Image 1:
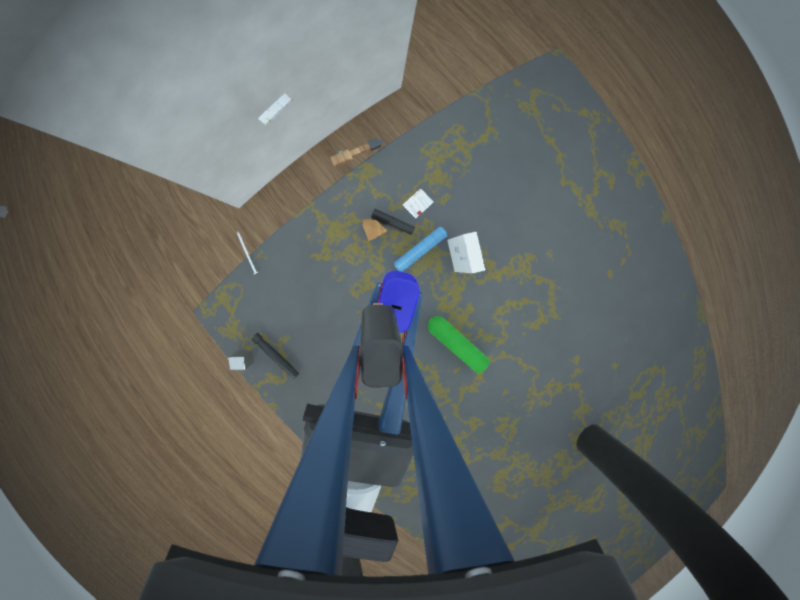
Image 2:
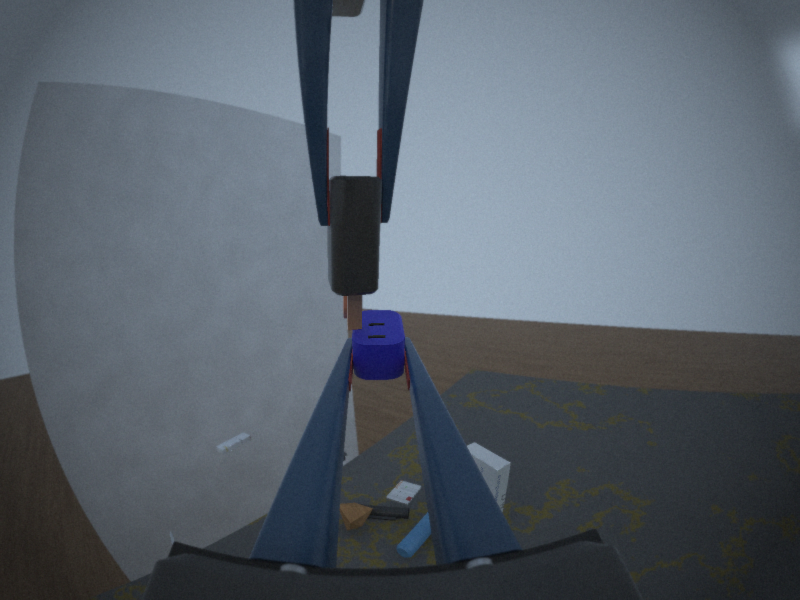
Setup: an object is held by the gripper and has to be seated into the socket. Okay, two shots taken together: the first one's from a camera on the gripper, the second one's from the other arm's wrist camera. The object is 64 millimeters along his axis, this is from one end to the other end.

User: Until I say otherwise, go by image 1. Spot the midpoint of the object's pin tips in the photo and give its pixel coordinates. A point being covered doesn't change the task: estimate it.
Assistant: (377, 313)
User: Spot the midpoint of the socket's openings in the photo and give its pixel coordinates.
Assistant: (393, 316)
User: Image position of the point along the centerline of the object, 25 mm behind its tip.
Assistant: (379, 329)
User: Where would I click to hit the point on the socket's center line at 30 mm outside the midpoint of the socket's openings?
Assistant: (395, 336)
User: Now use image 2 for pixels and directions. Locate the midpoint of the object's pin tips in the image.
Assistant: (352, 323)
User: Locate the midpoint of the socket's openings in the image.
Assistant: (376, 330)
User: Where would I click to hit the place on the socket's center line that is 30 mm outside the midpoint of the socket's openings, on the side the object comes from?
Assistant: (375, 265)
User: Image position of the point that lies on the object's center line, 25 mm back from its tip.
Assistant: (352, 270)
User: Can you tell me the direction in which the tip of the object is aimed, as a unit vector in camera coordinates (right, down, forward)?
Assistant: [-0.05, 0.94, 0.35]
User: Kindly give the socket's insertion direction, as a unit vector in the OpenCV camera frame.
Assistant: [-0.01, 0.94, 0.35]
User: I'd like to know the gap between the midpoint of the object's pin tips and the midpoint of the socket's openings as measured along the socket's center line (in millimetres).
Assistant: 3.2
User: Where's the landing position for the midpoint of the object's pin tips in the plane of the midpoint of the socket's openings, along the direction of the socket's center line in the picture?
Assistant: (352, 329)
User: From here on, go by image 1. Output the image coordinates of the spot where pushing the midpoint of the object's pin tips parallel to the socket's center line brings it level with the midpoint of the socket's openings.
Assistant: (377, 311)
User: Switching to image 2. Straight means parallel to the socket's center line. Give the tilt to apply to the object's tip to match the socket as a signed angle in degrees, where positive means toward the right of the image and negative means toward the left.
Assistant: +2°
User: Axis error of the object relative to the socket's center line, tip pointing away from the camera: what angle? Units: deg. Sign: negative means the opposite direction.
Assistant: 0
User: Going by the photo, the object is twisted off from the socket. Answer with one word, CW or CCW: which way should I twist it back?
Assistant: CW
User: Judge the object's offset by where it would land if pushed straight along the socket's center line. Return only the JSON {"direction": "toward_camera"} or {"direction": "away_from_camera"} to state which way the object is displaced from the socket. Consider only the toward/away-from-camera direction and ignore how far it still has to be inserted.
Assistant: {"direction": "away_from_camera"}
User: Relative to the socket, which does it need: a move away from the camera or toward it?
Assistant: toward
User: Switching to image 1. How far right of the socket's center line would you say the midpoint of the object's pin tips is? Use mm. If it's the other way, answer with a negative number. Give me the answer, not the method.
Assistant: -10.3
